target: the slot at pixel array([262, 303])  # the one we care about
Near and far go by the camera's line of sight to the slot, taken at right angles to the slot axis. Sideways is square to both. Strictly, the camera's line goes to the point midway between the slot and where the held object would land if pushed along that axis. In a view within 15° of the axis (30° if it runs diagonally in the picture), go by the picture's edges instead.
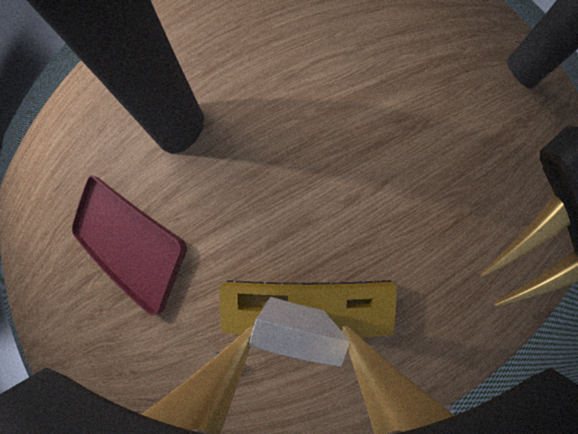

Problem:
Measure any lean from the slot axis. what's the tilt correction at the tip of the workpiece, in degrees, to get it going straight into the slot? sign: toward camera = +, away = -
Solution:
+10°

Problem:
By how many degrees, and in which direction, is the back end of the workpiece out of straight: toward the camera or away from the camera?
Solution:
10°, toward the camera

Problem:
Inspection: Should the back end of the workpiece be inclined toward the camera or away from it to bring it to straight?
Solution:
The back end should be inclined 10° away from the camera.

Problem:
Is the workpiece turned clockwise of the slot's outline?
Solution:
Yes.

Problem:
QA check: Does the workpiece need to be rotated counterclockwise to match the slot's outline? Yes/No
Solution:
Yes

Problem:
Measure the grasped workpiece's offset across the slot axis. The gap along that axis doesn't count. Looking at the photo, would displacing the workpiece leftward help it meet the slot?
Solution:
Yes

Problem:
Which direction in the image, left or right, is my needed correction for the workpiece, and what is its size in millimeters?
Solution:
Left, 26.9 mm

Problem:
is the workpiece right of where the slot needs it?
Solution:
yes

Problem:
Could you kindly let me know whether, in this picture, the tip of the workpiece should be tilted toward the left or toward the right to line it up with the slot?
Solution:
The tip should be tilted toward the right.

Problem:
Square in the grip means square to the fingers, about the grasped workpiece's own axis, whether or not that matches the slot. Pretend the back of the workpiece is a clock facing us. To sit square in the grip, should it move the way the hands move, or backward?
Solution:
It should move backward, 15°.

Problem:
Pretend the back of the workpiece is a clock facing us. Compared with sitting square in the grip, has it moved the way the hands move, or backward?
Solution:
It has moved the way the hands move, 15°.

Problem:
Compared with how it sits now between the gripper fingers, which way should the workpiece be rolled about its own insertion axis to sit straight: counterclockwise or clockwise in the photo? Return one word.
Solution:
counterclockwise
